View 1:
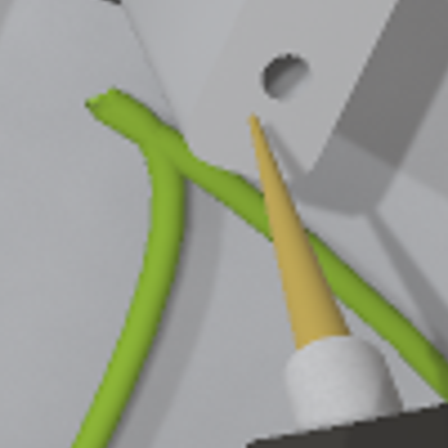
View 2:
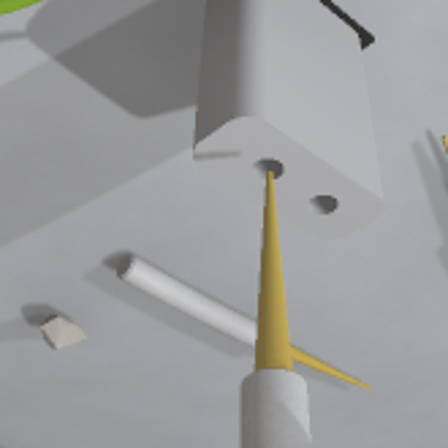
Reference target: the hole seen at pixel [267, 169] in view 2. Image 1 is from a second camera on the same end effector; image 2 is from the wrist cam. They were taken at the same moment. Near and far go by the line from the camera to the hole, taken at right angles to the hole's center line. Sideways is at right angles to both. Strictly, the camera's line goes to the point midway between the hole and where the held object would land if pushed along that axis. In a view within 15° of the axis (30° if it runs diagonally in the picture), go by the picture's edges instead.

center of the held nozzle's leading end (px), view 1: (253, 118)
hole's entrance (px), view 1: (286, 77)
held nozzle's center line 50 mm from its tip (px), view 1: (330, 360)
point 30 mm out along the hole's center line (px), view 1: (361, 183)
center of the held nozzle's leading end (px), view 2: (269, 172)
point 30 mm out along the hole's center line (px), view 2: (270, 285)
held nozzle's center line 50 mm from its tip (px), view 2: (273, 375)
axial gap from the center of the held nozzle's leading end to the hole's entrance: 7.0 mm
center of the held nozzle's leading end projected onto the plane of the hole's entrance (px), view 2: (268, 147)
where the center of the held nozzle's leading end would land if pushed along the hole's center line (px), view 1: (239, 95)
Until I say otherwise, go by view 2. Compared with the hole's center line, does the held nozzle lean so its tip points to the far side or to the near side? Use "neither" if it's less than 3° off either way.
far side
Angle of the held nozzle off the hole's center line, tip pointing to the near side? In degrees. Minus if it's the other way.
-7
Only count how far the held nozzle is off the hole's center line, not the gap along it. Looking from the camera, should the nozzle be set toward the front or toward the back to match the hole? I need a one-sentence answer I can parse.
It should be set toward the back.
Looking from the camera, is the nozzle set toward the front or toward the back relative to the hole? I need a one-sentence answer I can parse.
It is set toward the front.
